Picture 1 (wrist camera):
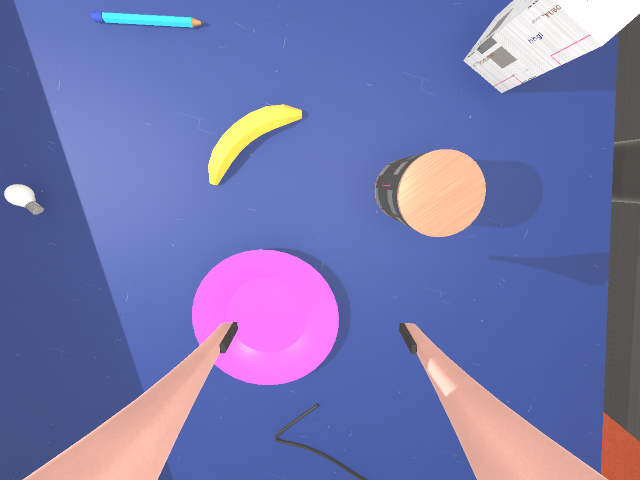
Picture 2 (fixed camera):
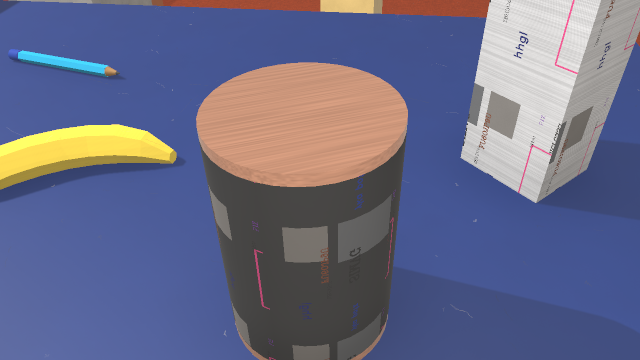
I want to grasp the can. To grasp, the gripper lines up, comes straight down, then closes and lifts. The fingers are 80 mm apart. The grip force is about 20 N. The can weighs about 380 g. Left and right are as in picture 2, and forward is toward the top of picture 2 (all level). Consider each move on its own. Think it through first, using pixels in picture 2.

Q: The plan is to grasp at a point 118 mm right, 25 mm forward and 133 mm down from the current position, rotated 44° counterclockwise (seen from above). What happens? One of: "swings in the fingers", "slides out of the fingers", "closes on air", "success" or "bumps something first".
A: Open fingertips: (200, 174) and (396, 118)
Their height above the table: 94 mm
Way in: clear.
The fingers overlap it by 16 mm from their tips.
Width at the pads: 73 mm
Once gripped, the pads press on it head-on.
Weight: about 380 g
Center of mass: (307, 222), 2 mm horizontally from the middle of where it's gripped
The pads can hold that.
Answer: success

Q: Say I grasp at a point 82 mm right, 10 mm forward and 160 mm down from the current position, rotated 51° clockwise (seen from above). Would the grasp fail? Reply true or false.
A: Open fingertips: (195, 168) and (240, 305)
Their height above the table: 67 mm
Way in: clear.
The fingers overlap it by 43 mm from their tips.
They meet a corner or a slope.
That's too steep for friction to hold.
Answer: true

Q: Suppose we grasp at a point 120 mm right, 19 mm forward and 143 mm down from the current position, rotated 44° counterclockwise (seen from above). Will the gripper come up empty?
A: Open fingertips: (208, 207) and (401, 147)
Their height above the table: 84 mm
Way in: clear.
The fingers overlap it by 26 mm from their tips.
Width at the pads: 72 mm
Once gripped, the pads press on it about 5° from head-on.
Weight: about 380 g
Center of mass: (307, 222), 5 mm horizontally from the middle of where it's gripped
The pads can hold that.
Answer: No.

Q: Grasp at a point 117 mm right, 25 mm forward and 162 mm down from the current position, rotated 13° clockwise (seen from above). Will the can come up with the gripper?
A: Open fingertips: (229, 172) and (395, 236)
Their height above the table: 65 mm
Way in: clear.
The fingers overlap it by 45 mm from their tips.
Width at the pads: 73 mm
Once gripped, the pads press on it head-on.
Weight: about 380 g
Center of mass: (307, 222), 1 mm horizontally from the middle of where it's gripped
The pads can hold that.
Answer: Yes
